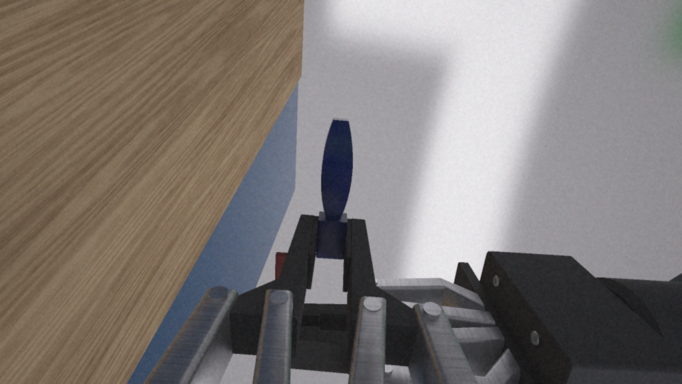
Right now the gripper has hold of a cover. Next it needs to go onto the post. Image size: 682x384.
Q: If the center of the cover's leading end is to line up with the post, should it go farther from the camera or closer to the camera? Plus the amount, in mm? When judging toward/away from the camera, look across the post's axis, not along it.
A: 1.4 mm closer

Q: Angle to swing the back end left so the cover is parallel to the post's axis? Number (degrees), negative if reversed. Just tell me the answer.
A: 0

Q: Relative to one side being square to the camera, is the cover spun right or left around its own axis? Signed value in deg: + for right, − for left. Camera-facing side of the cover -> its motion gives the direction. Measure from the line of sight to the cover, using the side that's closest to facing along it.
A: 1

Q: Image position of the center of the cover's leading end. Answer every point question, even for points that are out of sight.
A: (330, 253)

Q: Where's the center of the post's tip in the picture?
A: (282, 254)

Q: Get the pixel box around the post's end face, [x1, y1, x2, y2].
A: [275, 251, 290, 256]

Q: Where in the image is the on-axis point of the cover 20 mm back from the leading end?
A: (334, 204)

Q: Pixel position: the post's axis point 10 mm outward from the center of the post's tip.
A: (283, 229)

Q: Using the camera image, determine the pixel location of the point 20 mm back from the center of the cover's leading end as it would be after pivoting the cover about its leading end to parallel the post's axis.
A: (334, 204)

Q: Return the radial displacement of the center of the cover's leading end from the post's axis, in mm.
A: 17.2
